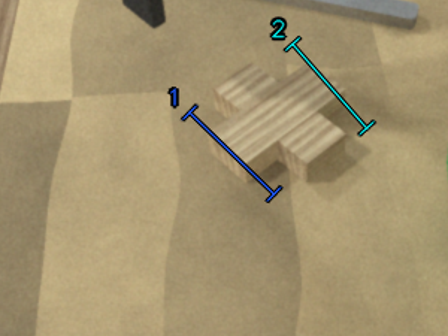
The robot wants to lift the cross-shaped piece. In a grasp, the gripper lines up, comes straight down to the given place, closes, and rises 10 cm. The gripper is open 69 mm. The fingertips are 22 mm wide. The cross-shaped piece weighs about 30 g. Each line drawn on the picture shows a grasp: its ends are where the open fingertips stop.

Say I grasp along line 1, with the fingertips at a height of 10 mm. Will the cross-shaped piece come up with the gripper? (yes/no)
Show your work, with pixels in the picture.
Open fingertips: [189, 112] and [274, 194]
Way in: clear.
The fingers overlap it by 5 mm from their tips.
Width at the pads: 28 mm
Once gripped, the pads press on it head-on.
Weight: about 30 g
Center of mass: [278, 120], 30 mm horizontally from the middle of where it's gripped
The pads can hold that.
Answer: yes
